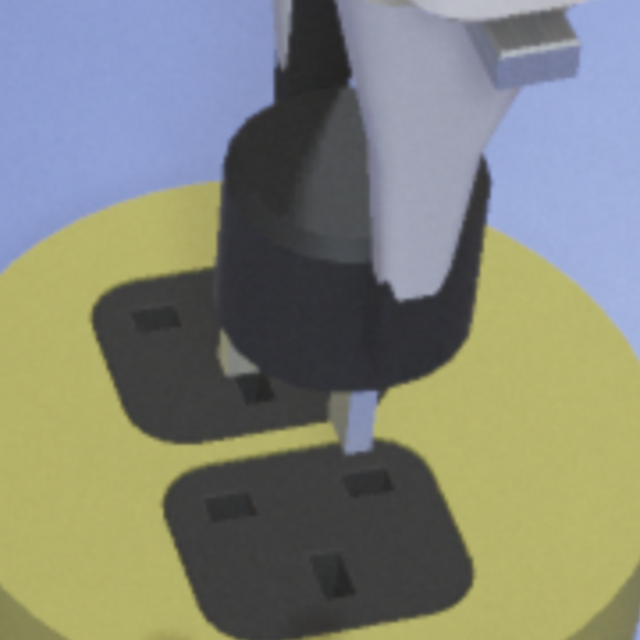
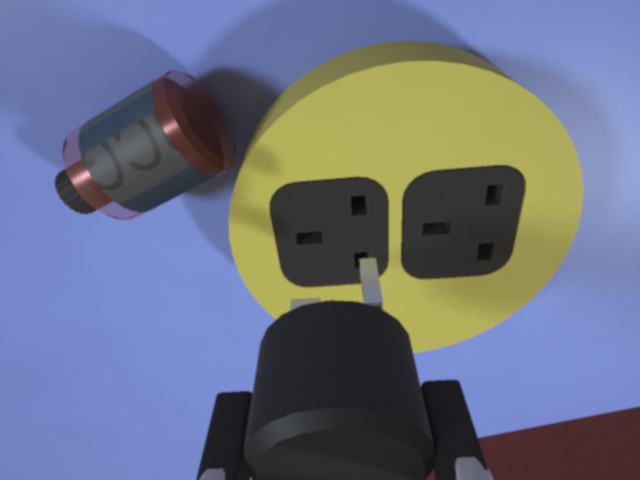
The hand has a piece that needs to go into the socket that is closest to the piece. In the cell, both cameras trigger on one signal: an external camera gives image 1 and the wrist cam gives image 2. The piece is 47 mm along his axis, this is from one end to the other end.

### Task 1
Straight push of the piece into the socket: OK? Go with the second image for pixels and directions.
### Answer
Yes. It's lined up and straight, so slide it straight in.
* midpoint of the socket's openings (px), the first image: [317, 537]
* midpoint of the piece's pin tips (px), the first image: [333, 398]
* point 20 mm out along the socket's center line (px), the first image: [327, 446]
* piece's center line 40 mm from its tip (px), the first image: [355, 196]
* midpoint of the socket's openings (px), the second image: [331, 237]
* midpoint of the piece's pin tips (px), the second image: [333, 300]
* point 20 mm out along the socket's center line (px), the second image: [333, 276]
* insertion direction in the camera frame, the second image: [0.00, -0.58, 0.81]
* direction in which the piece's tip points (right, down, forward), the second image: [0.00, -0.58, 0.82]
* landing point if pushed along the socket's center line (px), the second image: [331, 237]
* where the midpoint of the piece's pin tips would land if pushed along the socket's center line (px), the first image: [318, 537]
